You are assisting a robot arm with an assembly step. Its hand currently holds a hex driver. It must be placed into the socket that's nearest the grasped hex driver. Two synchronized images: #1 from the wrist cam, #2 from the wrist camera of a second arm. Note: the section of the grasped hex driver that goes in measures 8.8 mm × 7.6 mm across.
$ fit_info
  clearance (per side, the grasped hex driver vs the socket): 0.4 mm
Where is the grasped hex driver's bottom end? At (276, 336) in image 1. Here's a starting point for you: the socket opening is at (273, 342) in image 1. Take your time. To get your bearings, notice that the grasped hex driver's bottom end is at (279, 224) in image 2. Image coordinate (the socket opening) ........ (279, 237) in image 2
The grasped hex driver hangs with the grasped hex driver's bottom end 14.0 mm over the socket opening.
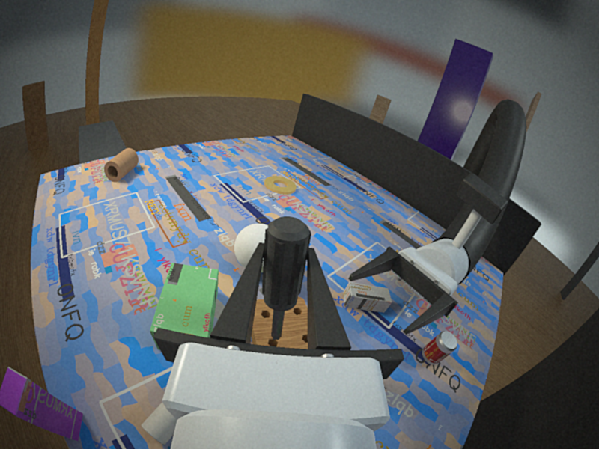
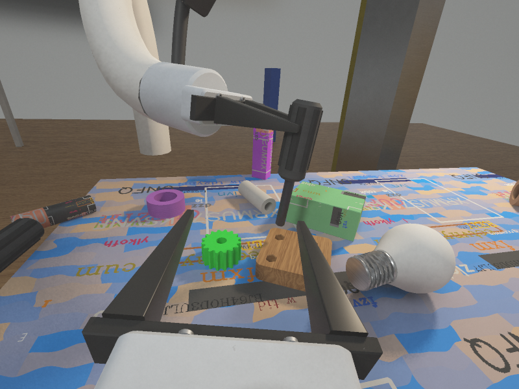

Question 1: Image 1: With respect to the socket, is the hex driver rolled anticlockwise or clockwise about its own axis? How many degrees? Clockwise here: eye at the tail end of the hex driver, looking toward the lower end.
Can't tell exactly from this view: probably between 21° clockwise and 7° anticlockwise. I'd look again from closer, or from another side.

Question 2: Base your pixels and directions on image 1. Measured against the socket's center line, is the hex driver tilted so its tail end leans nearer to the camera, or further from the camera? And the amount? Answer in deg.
2° further

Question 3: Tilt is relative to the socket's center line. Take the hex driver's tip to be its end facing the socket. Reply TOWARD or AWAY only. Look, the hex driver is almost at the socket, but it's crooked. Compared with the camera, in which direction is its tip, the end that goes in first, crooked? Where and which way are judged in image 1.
TOWARD

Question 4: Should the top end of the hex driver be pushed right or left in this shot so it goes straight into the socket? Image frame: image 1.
Right.

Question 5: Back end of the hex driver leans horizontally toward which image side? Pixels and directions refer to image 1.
Left
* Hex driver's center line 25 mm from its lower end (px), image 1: (278, 319)
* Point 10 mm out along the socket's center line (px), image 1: (275, 337)
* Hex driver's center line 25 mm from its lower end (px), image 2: (285, 200)
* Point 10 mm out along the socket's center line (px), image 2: (280, 228)
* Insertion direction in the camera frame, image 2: [-0.05, 0.90, 0.43]
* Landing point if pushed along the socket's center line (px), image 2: (278, 236)
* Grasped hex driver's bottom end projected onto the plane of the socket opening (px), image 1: (273, 343)

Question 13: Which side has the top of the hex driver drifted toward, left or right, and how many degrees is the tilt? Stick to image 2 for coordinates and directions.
Right, 7°

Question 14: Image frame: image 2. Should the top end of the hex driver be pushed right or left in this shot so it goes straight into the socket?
Left.
